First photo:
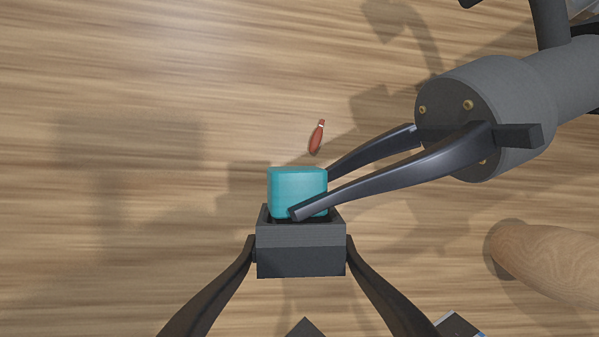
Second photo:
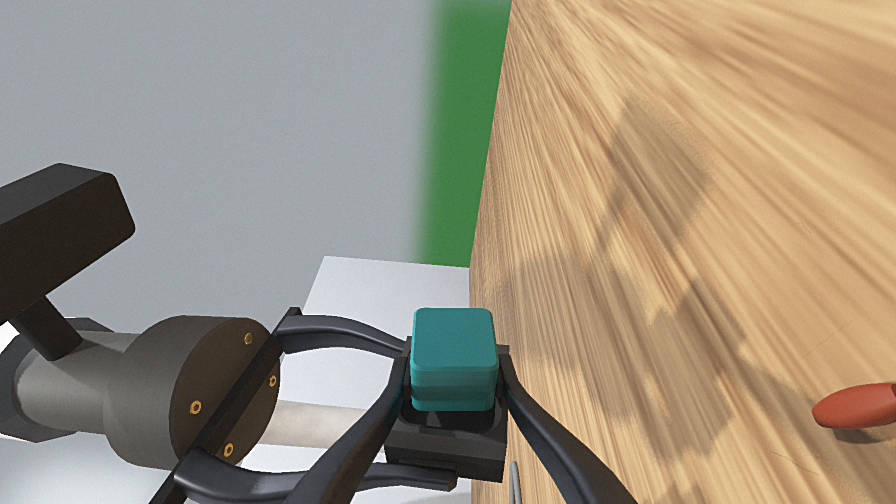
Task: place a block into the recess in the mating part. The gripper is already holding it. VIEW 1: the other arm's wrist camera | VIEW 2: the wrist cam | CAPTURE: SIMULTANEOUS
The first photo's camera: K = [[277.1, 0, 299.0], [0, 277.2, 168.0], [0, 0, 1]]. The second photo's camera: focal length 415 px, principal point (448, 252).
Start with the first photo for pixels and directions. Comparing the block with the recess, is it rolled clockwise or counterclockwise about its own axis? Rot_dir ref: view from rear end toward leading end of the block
Counterclockwise
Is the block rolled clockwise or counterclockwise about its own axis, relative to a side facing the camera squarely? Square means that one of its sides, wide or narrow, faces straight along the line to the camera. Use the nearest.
Counterclockwise
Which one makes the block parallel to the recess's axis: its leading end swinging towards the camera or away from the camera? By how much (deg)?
2° away
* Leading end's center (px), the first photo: (295, 210)
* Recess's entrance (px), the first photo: (298, 212)
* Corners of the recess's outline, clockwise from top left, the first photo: (269, 204), (325, 203), (335, 221), (265, 223)
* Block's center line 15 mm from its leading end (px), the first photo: (295, 181)
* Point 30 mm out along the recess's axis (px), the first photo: (298, 152)
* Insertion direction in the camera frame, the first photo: [0.01, 0.99, 0.13]
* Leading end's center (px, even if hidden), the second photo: (452, 378)
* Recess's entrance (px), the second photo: (450, 382)
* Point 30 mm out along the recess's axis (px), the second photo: (450, 320)
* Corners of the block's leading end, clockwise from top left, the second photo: (417, 350), (484, 350), (491, 409), (414, 409)
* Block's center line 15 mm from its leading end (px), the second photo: (453, 348)
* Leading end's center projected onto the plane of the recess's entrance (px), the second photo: (452, 379)
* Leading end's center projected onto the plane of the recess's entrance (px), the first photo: (295, 212)
